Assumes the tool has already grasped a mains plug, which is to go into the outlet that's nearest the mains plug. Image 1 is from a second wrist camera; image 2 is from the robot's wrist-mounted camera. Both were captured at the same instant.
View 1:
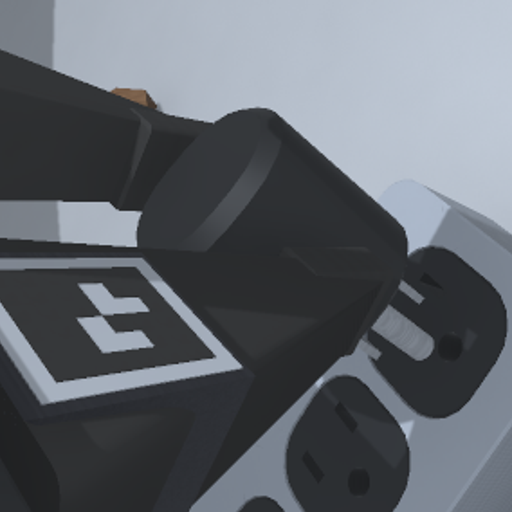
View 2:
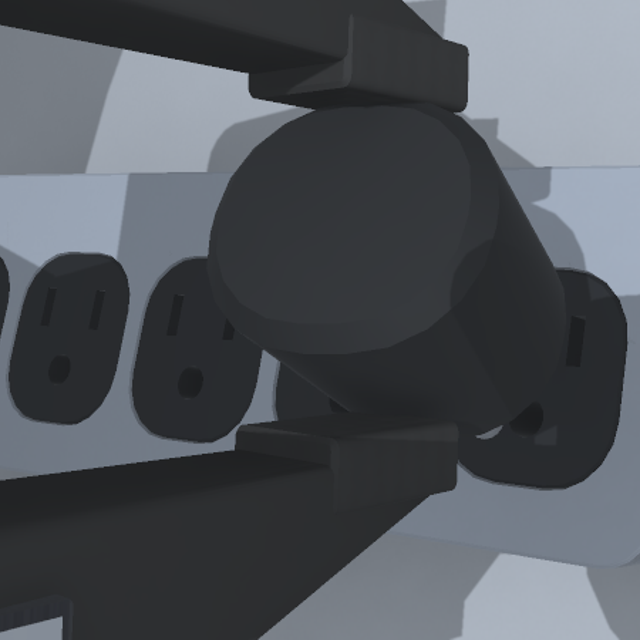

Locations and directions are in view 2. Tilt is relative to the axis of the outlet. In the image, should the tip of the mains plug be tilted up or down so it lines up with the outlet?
up

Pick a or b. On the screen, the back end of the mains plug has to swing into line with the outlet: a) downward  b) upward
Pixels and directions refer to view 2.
a

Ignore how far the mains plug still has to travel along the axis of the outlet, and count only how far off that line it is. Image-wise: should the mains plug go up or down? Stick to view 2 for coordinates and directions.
Up

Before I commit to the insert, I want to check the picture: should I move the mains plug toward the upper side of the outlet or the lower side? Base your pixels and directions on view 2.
Move it toward the upper side in the picture.

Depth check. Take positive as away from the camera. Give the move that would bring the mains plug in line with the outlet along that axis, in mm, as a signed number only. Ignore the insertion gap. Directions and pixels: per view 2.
-1.3

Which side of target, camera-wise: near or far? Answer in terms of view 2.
Far.

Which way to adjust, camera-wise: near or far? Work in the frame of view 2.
Near.

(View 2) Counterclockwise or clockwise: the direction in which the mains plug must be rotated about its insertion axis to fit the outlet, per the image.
clockwise

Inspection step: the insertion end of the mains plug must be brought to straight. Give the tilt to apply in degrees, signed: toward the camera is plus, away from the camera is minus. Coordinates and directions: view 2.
11°

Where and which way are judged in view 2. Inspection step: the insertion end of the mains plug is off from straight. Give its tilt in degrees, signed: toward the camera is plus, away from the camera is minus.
-11°

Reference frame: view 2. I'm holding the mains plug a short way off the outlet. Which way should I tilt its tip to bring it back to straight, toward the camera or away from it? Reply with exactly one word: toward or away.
toward
